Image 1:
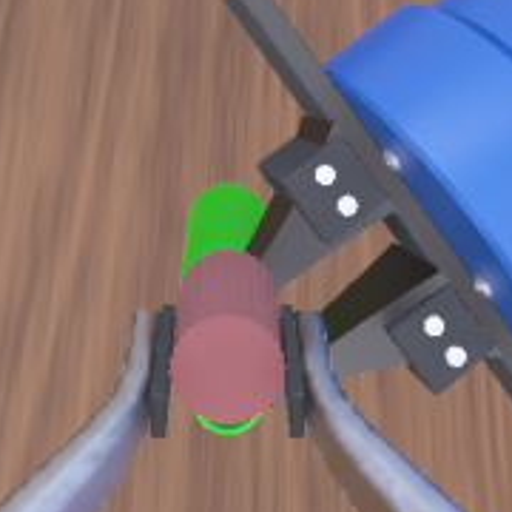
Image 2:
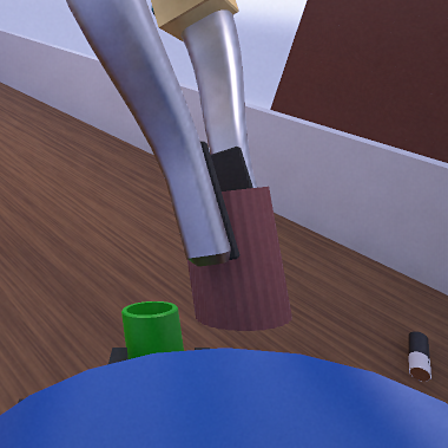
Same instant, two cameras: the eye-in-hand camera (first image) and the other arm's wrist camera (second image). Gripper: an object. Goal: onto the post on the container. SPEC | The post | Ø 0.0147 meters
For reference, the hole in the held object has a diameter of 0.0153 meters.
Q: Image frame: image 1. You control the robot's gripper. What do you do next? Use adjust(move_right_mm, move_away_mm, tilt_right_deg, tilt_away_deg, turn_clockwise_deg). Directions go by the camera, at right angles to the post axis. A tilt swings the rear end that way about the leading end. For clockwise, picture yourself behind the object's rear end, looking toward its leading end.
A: adjust(0.1, 23.5, 0, 0, 0)
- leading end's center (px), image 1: (227, 295)
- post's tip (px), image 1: (228, 402)
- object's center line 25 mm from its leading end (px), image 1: (227, 360)
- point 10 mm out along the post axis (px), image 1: (228, 432)
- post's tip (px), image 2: (149, 308)
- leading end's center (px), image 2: (241, 316)
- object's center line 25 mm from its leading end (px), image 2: (223, 204)
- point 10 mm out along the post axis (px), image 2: (144, 269)
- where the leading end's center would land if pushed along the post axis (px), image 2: (241, 317)
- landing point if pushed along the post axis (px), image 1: (227, 294)
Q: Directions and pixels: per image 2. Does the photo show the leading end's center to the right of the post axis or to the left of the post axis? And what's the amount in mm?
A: right, 21.1 mm
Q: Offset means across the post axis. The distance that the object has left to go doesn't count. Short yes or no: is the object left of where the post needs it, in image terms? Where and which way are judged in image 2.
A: No
